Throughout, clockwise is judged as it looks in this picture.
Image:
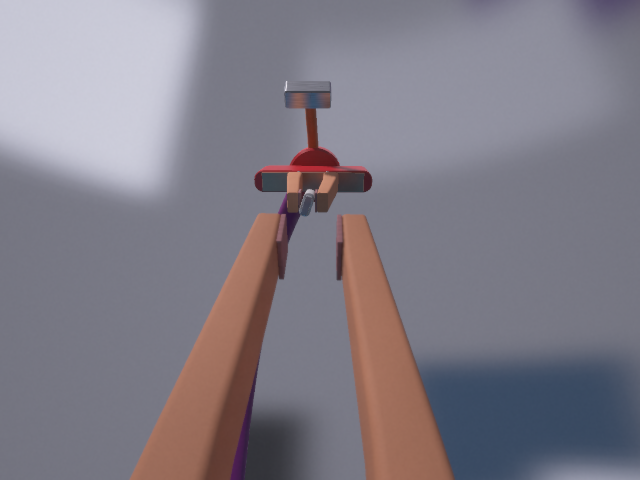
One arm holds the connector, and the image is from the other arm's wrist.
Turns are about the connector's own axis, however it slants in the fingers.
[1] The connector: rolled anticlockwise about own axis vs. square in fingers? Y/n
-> no
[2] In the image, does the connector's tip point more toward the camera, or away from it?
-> toward
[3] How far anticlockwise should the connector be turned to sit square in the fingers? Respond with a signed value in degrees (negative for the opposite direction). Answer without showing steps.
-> 18
